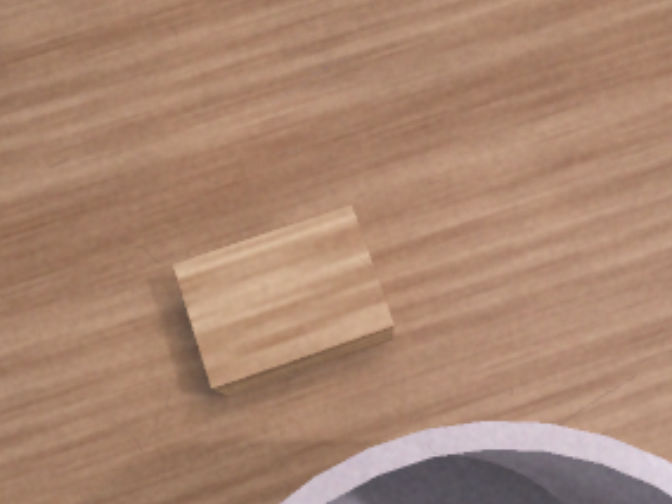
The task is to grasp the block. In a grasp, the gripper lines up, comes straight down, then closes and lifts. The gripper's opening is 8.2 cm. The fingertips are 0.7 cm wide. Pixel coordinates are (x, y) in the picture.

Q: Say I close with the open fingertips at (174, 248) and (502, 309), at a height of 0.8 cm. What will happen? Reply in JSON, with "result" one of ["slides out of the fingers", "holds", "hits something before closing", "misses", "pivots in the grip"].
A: {"result": "slides out of the fingers"}
